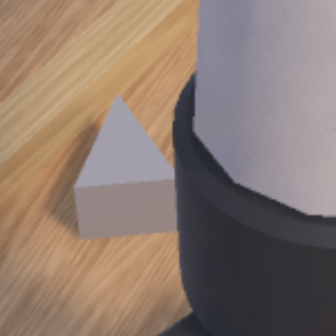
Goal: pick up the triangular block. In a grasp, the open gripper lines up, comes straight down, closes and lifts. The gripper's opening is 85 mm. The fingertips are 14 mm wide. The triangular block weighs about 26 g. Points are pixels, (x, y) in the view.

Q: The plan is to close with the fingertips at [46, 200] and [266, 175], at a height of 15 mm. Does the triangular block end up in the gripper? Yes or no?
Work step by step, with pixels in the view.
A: Way in: clear.
The fingers overlap it by 13 mm from their tips.
Width at the pads: 37 mm
Once gripped, the pads press on it about 5° from head-on.
Weight: about 26 g
Center of mass: [125, 178], 8 mm horizontally from the middle of where it's gripped
The pads can hold that.
Answer: Yes
